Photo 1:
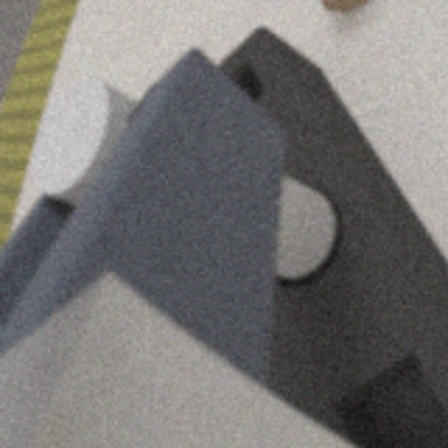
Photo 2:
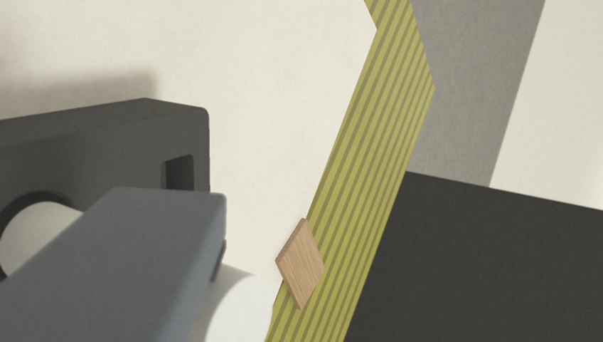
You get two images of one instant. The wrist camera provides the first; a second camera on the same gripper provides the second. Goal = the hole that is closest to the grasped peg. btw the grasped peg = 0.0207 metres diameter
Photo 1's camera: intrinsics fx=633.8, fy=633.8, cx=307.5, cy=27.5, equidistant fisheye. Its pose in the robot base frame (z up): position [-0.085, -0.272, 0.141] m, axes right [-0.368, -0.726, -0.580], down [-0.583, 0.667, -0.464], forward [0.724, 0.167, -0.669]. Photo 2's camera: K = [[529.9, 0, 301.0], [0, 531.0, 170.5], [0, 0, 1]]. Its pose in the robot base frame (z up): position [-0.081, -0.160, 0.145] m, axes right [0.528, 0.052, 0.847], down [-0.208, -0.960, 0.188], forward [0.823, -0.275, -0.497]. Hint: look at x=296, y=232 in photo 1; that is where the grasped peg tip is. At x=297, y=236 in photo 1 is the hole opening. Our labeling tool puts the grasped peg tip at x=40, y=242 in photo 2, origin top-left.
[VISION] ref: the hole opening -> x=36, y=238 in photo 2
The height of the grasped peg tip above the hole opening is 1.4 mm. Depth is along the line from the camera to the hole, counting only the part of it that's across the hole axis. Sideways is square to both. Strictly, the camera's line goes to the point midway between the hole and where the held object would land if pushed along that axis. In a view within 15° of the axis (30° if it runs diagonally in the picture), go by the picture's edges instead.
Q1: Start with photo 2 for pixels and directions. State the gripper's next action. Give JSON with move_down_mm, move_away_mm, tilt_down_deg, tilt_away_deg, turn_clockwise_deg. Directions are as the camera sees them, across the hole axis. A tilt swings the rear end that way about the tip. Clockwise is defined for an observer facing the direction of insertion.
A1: {"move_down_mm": -0.7, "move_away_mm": -0.5, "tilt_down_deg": 0, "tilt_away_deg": 0, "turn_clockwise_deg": 0}
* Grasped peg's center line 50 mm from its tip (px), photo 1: x=126, y=161
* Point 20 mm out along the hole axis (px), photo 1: x=240, y=214
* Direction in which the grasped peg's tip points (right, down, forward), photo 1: [0.58, 0.47, 0.67]
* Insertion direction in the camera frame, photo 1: [0.58, 0.46, 0.67]
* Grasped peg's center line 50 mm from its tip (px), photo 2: x=190, y=307
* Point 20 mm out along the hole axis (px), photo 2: x=89, y=259
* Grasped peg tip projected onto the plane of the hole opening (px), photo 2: x=37, y=241
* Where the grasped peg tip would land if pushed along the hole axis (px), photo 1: x=300, y=234
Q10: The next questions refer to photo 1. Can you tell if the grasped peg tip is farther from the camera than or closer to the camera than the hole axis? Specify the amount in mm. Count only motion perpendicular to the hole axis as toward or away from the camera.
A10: Closer, 0.5 mm
